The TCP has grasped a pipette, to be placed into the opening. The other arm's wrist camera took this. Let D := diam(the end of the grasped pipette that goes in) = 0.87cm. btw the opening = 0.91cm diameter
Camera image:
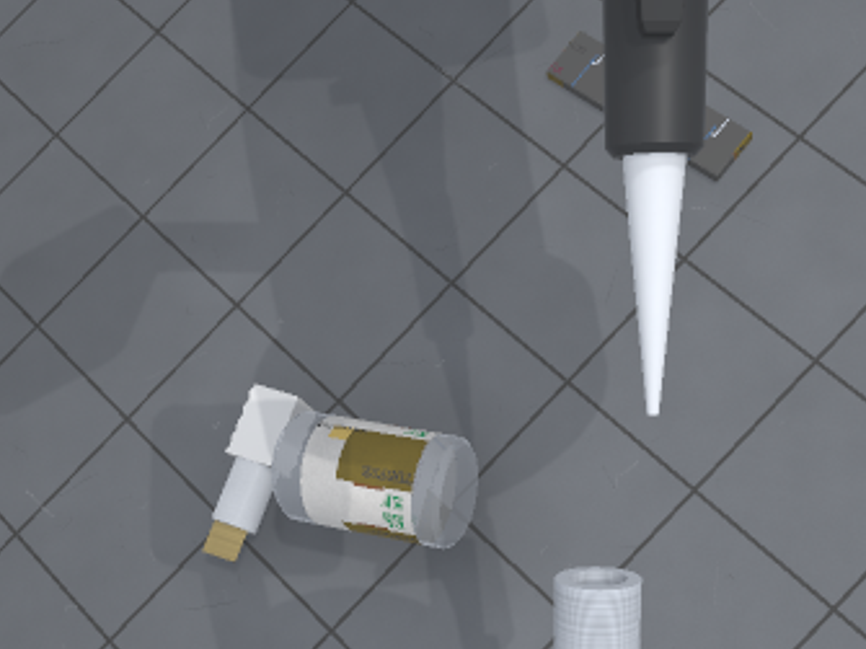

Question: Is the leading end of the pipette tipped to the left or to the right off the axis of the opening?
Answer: Right

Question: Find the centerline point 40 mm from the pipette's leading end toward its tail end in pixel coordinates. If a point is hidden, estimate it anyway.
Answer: (654, 108)

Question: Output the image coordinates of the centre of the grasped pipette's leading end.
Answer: (652, 413)

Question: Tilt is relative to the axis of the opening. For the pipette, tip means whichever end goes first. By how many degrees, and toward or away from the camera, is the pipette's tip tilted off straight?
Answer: 5 degrees, away from the camera.

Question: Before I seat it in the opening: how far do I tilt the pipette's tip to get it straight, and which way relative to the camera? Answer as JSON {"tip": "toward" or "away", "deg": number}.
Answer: {"tip": "toward", "deg": 5}

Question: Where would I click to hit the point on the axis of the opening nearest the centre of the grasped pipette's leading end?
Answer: (601, 414)

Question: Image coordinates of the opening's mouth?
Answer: (598, 577)

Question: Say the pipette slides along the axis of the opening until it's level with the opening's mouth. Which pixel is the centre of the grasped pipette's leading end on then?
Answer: (646, 573)

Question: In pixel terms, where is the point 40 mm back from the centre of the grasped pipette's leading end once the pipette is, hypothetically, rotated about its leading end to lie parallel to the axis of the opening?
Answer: (664, 114)

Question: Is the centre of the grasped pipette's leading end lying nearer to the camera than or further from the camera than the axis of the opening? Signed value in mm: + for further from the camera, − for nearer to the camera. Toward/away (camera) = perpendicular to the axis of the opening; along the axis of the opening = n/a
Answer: 3

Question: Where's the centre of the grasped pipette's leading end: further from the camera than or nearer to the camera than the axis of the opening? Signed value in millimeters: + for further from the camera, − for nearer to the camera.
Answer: 3

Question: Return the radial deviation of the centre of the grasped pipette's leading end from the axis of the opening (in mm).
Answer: 8 mm
